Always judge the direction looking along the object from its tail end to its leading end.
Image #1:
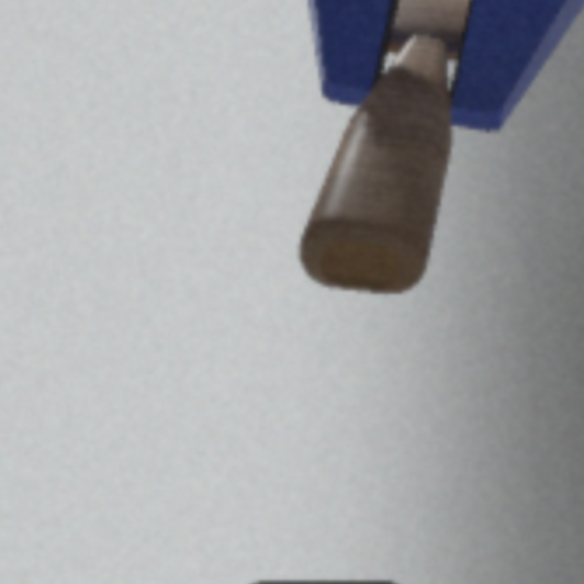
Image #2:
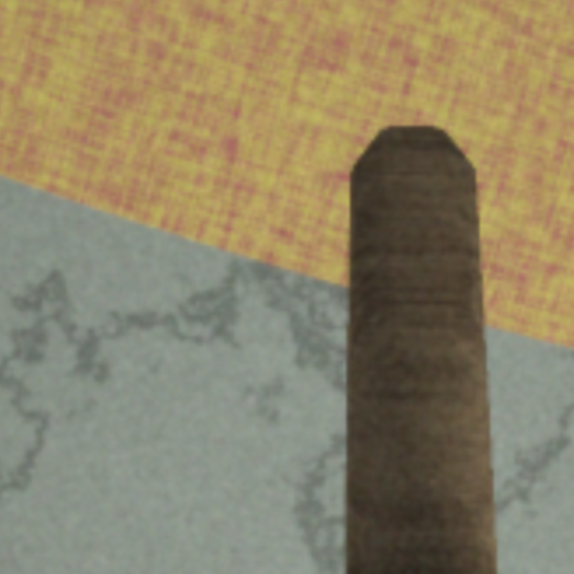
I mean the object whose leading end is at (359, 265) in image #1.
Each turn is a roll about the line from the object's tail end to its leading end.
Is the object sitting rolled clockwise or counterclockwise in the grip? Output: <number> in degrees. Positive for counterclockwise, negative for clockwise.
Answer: -4
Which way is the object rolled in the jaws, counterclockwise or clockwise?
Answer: clockwise
